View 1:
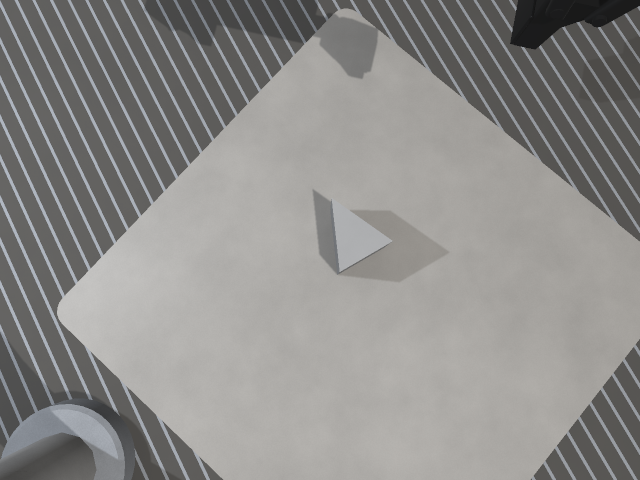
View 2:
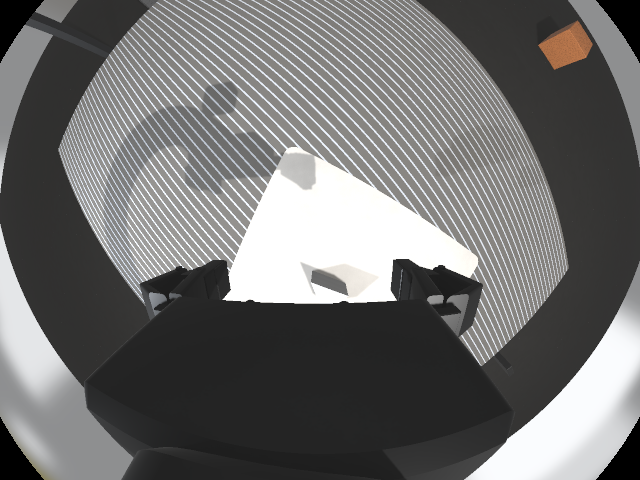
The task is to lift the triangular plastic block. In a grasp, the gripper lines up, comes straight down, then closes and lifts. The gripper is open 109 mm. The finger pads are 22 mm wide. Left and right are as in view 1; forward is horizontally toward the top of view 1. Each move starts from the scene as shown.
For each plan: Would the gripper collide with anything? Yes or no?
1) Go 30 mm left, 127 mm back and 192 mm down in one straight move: Yes
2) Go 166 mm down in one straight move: No
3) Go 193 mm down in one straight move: Yes
